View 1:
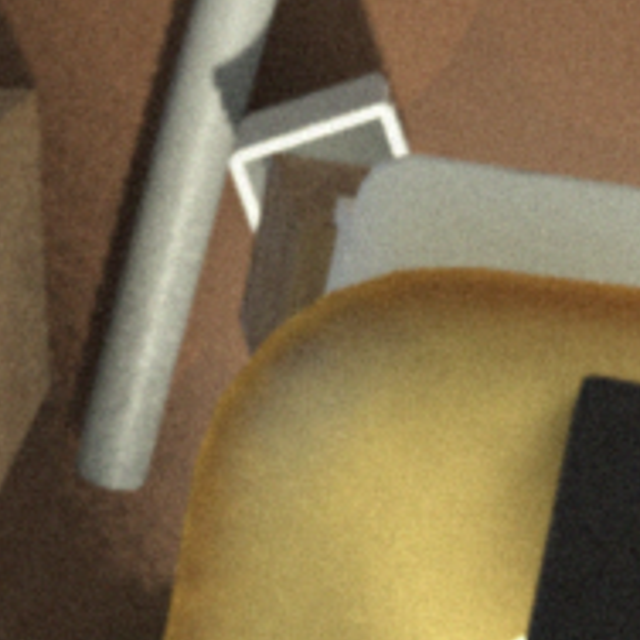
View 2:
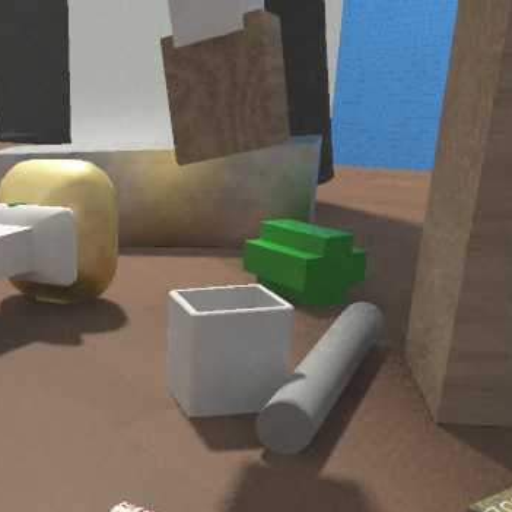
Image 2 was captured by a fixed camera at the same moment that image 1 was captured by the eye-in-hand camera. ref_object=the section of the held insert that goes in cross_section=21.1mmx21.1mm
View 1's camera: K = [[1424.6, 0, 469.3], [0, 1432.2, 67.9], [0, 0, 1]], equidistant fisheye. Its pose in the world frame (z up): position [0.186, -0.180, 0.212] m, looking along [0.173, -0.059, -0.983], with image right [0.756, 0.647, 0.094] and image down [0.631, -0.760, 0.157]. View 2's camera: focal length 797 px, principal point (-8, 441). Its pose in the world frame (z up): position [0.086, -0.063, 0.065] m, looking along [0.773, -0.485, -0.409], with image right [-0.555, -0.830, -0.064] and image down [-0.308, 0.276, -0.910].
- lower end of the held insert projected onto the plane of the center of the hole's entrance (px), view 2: (226, 302)
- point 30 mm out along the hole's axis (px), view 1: (335, 268)
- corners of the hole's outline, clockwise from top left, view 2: (175, 291), (256, 285), (286, 306), (197, 312)
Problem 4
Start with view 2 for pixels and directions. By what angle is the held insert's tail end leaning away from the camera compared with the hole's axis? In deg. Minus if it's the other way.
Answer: 5
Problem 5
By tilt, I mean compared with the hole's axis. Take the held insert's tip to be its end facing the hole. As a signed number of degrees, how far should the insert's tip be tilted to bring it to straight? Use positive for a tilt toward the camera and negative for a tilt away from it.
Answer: -5°
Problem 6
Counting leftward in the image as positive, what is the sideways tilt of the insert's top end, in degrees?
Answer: 10°
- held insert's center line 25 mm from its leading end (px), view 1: (380, 327)
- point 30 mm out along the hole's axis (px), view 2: (235, 173)
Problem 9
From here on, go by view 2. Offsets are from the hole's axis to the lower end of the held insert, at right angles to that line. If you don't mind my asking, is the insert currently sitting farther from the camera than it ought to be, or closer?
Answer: closer
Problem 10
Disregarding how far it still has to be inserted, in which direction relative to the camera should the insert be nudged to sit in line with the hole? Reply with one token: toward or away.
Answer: away
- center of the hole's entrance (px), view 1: (335, 207)
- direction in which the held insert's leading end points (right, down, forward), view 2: [0.20, 0.94, 0.29]
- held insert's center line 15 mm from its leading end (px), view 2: (227, 84)
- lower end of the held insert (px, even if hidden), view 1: (338, 245)
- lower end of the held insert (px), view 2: (234, 153)
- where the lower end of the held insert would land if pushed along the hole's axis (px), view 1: (337, 177)
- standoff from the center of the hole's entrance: 34.8 mm
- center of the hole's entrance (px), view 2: (228, 298)
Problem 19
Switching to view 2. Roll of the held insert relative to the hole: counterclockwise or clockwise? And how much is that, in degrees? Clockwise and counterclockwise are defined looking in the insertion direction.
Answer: 30° clockwise
